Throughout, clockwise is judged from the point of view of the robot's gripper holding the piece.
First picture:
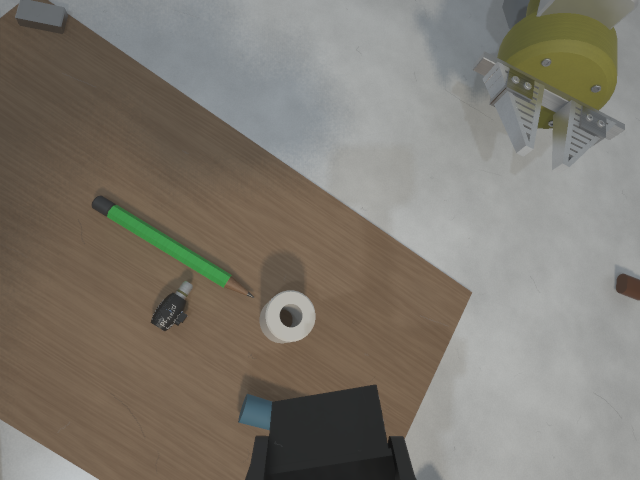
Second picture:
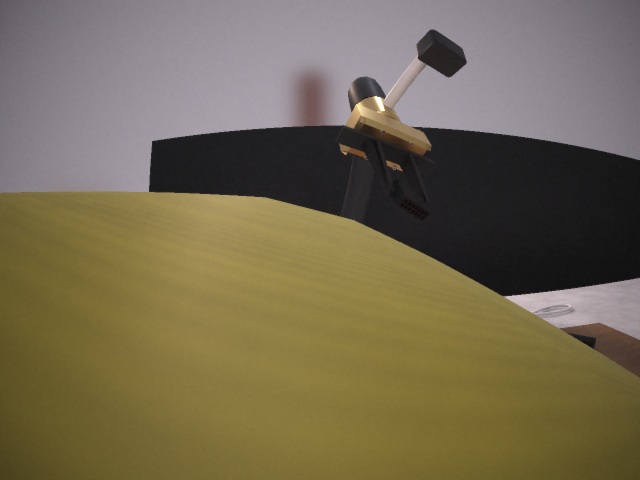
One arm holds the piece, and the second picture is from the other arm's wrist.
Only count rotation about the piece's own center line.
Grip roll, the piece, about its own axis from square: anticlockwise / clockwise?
Anticlockwise
